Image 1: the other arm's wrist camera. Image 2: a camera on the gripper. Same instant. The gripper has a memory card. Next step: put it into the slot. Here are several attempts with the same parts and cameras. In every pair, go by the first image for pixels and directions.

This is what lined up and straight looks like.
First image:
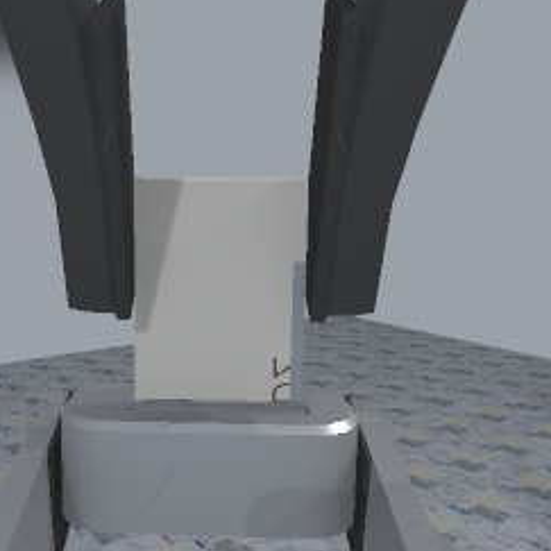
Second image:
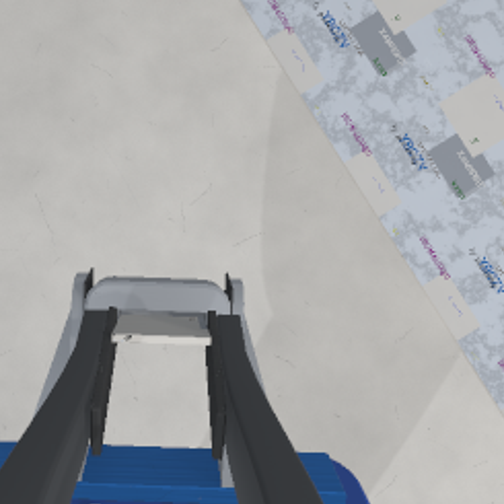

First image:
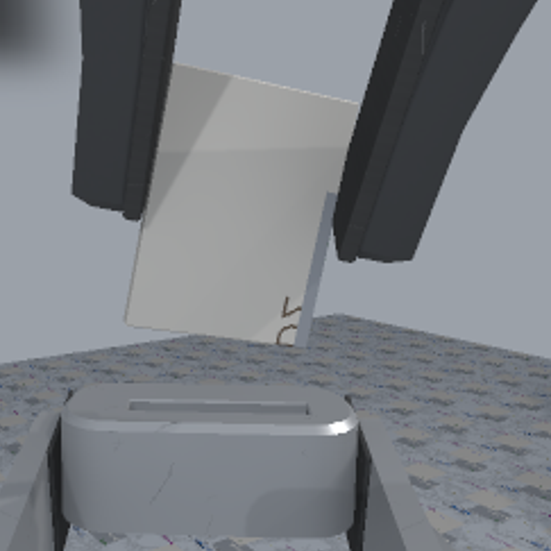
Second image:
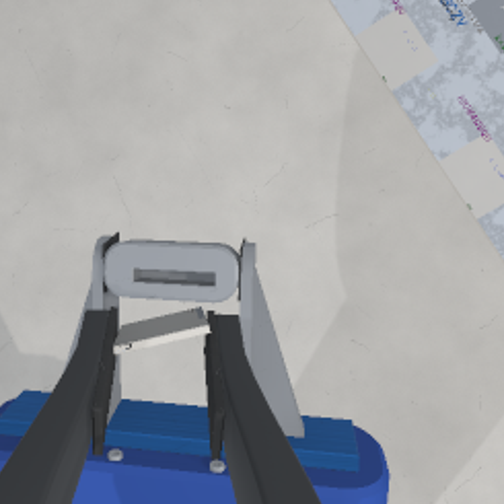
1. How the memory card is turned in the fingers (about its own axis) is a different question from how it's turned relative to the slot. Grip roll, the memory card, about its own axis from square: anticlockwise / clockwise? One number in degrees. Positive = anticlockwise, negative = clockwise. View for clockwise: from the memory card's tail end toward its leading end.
15
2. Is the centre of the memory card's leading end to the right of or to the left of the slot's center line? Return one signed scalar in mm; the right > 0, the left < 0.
-0.4
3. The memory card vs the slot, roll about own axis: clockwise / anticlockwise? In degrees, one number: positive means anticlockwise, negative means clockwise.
15

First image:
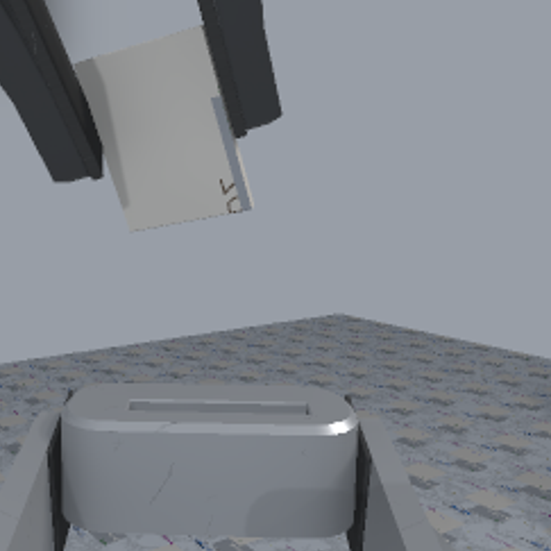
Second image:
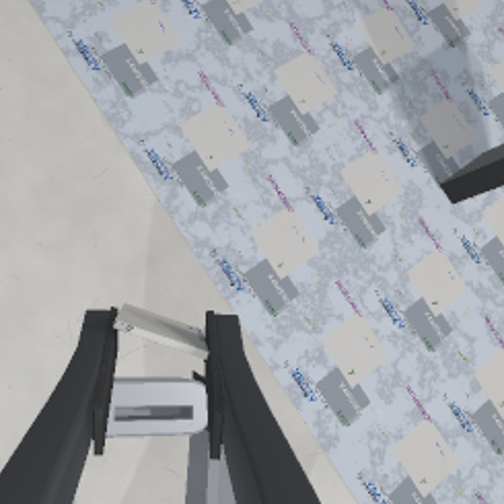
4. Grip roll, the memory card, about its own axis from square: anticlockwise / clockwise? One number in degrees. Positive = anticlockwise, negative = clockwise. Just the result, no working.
-17
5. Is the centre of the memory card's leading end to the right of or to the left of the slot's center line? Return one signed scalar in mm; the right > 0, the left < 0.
-4.7
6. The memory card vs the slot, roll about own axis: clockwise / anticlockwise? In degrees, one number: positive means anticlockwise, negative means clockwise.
-17
